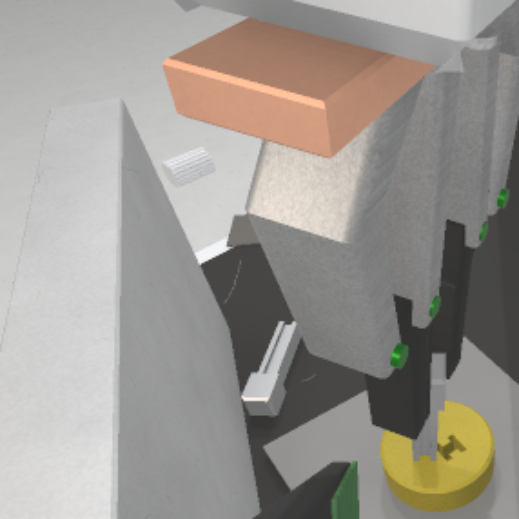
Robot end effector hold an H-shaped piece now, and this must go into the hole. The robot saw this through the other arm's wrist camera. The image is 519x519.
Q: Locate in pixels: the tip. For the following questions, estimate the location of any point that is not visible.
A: (424,450)
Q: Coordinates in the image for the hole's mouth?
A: (450,447)
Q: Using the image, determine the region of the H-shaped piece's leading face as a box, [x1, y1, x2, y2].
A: [412, 440, 436, 461]
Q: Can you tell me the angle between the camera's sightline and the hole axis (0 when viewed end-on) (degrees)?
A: 35
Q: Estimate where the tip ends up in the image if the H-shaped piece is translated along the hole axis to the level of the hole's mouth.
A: (424,452)
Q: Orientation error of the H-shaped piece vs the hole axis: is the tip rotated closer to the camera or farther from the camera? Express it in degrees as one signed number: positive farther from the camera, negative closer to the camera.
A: +6
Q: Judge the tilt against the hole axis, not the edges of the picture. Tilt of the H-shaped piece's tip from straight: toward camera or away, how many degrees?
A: Away, 6°
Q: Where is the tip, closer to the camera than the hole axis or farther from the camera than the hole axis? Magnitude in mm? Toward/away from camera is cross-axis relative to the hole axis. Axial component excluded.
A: 0 mm
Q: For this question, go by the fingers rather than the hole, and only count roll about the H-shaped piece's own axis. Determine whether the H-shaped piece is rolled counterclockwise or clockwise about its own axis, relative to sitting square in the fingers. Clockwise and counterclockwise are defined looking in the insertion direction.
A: Counterclockwise
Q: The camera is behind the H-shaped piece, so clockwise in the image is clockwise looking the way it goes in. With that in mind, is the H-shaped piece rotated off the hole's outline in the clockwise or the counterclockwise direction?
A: It's rotated off in the clockwise direction.
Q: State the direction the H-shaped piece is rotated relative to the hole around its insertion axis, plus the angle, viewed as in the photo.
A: clockwise, 35°
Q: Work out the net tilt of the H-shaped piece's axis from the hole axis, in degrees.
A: 7
